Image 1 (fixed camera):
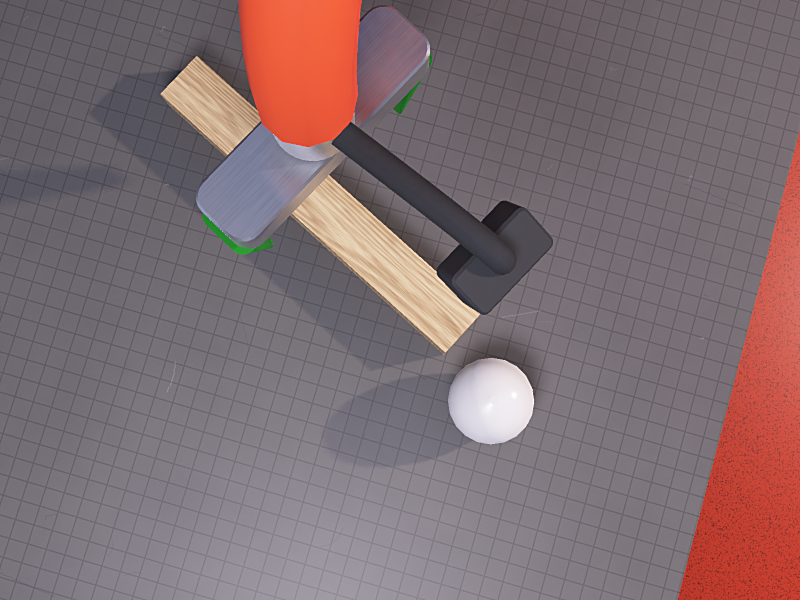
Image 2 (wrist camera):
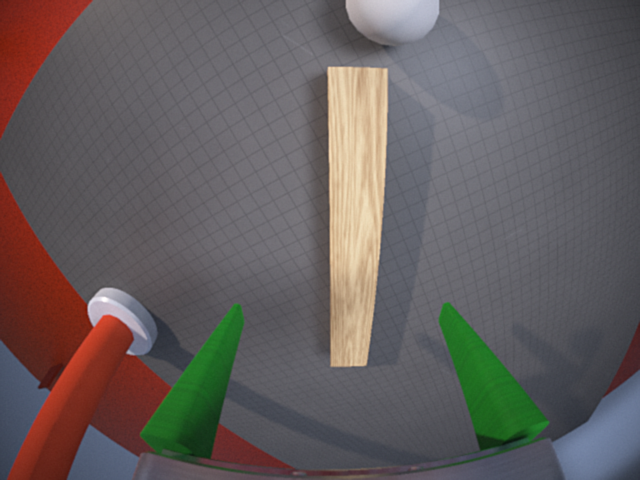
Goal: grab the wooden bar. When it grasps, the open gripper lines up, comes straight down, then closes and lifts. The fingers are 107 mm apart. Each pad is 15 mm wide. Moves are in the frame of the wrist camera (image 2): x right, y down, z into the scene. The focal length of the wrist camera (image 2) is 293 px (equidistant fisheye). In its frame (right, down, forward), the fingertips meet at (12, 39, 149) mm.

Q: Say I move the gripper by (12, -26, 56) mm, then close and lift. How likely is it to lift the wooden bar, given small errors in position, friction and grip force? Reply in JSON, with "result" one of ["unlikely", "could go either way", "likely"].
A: {"result": "unlikely"}
